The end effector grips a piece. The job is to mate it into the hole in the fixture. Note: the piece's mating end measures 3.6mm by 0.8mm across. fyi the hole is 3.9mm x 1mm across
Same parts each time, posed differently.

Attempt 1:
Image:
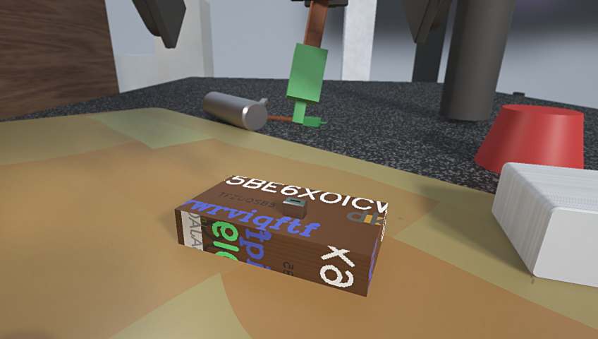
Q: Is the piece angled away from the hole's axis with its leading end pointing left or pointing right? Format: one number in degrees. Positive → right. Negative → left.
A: -9
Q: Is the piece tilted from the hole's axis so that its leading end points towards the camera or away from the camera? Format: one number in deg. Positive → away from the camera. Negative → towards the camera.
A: -17
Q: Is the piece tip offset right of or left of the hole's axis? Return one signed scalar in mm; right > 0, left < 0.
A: 0
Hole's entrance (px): [295, 200]
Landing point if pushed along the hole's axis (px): [295, 196]

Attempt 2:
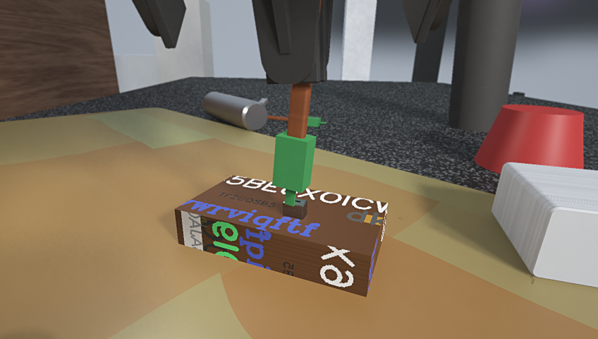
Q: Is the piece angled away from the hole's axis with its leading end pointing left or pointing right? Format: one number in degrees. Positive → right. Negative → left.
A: -4
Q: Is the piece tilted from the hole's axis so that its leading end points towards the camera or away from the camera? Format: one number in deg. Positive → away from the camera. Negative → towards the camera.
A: 2
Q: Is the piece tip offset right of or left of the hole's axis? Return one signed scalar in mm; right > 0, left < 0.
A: -2
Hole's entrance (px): [295, 200]
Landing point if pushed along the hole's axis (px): [289, 205]

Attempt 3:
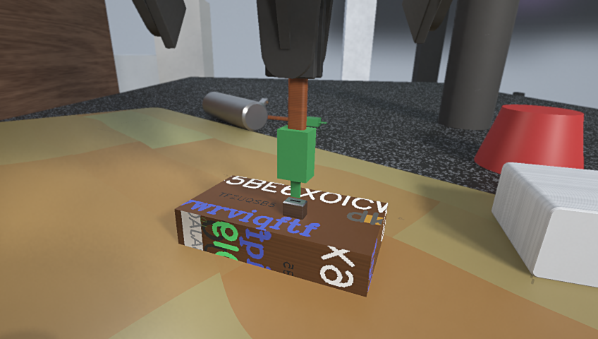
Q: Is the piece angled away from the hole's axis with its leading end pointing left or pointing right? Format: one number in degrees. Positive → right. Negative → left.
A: 0
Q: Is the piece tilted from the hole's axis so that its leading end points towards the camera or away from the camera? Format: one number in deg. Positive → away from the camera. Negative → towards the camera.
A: 0
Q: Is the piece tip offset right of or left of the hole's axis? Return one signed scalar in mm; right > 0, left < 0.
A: 0
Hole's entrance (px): [295, 200]
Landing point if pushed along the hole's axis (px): [295, 200]

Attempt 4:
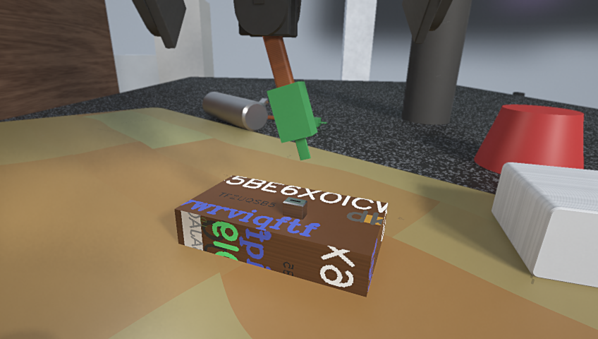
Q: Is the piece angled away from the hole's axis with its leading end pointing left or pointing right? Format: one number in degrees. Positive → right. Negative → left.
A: 17
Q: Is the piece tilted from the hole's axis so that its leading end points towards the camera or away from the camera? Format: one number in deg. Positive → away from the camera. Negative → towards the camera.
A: -9
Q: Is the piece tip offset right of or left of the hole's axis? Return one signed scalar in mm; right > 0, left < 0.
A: 3
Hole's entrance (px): [295, 200]
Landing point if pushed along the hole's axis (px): [304, 202]

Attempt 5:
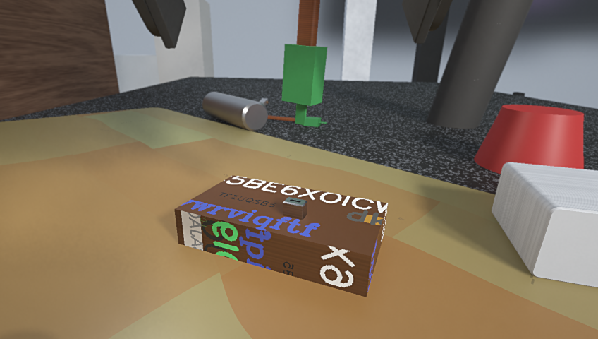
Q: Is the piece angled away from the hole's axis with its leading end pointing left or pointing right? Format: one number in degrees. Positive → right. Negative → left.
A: -3
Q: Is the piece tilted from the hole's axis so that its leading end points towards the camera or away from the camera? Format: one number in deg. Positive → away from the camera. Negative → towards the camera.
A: 4
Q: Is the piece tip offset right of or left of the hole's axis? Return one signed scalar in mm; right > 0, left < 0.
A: 1
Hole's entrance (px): [295, 200]
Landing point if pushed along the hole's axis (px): [298, 197]

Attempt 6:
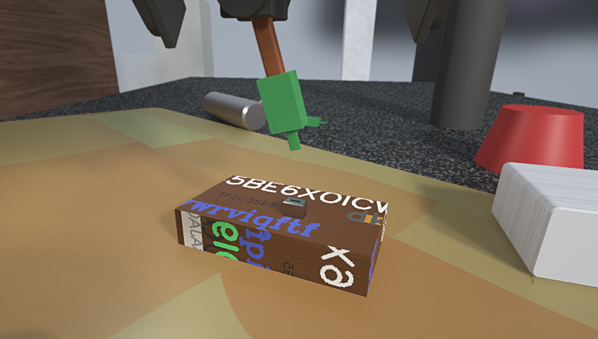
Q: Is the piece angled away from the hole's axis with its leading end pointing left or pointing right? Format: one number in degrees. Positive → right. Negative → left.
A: 16
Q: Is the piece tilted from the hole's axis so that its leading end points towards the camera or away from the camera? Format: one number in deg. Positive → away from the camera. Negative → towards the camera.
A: 0
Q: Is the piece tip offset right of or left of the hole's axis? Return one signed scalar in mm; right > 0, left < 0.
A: 0
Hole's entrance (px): [295, 200]
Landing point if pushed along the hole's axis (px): [294, 202]

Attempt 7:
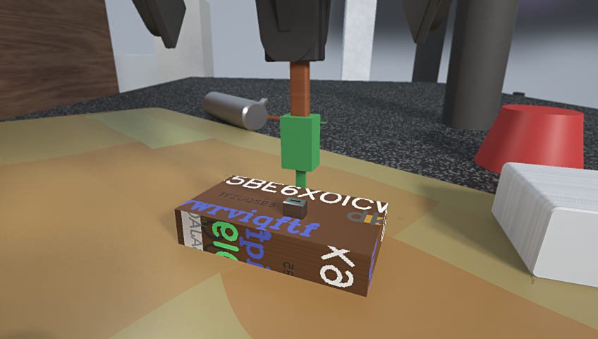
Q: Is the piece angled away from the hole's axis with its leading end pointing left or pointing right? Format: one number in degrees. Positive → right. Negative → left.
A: 2
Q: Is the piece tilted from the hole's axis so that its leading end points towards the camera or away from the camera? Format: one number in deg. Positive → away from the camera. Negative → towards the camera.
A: 0
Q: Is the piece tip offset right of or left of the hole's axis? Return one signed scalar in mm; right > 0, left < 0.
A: 2
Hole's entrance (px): [295, 200]
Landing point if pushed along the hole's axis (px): [300, 204]

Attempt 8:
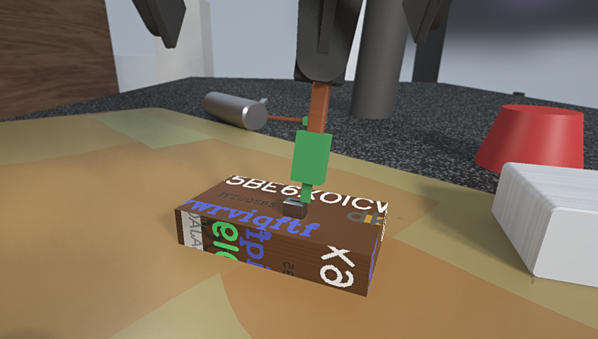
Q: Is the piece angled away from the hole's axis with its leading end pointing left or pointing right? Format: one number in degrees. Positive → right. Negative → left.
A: -6
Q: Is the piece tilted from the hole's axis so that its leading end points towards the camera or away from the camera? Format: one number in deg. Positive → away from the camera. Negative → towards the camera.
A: -9
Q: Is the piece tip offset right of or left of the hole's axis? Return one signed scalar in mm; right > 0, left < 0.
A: 3
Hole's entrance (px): [295, 200]
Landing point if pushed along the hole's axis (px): [304, 202]
